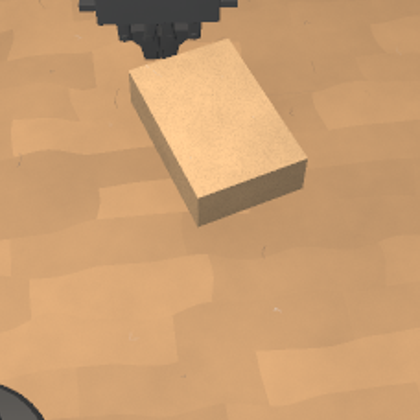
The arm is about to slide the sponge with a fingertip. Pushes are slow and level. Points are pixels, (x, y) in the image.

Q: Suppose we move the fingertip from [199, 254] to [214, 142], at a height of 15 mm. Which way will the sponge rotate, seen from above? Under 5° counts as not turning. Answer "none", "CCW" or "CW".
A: none
